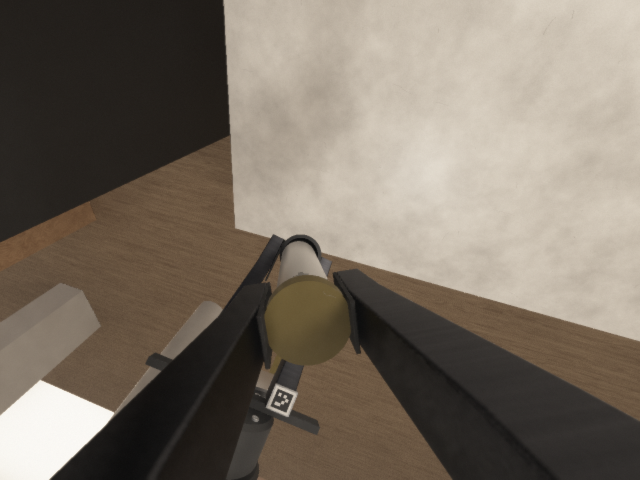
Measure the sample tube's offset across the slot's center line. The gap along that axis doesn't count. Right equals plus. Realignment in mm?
1.5 mm
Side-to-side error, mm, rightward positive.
-1.5 mm
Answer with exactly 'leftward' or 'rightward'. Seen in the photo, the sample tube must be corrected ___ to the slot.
rightward
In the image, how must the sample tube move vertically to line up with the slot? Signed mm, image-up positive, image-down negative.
+1.4 mm
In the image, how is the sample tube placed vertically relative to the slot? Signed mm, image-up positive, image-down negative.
-1.4 mm
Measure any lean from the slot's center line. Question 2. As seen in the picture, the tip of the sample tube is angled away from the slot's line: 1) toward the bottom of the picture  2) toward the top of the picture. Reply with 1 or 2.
2
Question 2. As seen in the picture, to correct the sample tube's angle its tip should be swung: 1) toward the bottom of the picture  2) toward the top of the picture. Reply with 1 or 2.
1
